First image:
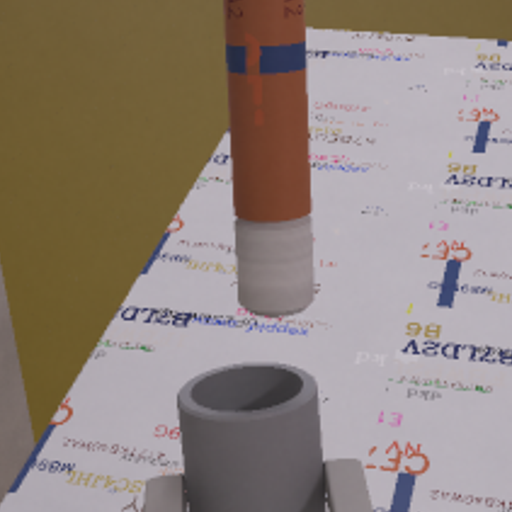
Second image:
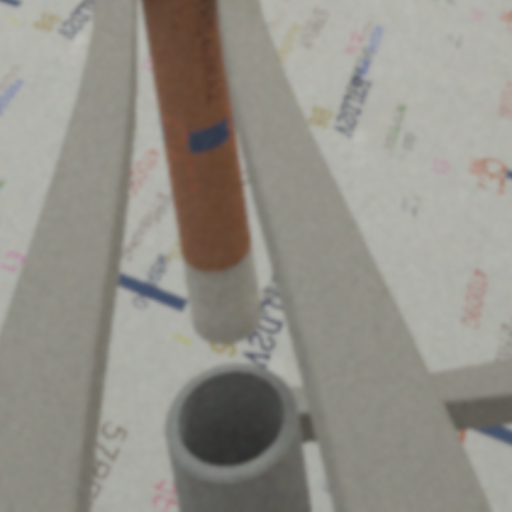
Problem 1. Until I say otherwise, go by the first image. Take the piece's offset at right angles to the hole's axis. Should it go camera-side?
No.

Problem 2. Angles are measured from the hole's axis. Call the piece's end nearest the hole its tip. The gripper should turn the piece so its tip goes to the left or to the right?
So the tip goes to the right.

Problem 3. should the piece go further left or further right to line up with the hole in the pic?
further left
